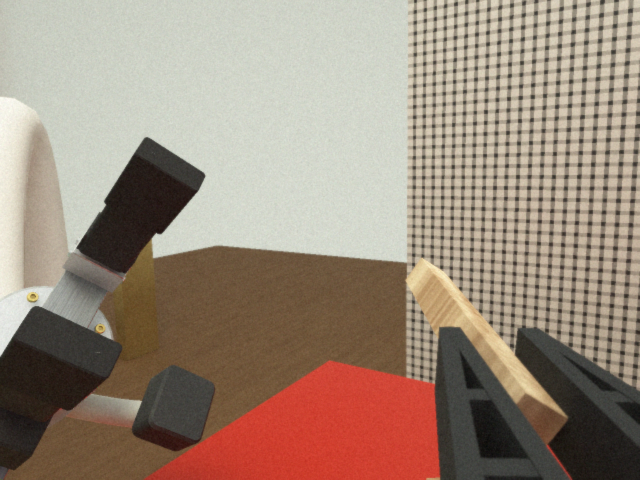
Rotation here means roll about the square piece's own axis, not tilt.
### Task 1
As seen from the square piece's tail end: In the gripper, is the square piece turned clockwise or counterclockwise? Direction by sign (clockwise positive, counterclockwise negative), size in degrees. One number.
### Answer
+32
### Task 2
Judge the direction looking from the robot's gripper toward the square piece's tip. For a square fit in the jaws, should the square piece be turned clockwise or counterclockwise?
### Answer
Counterclockwise
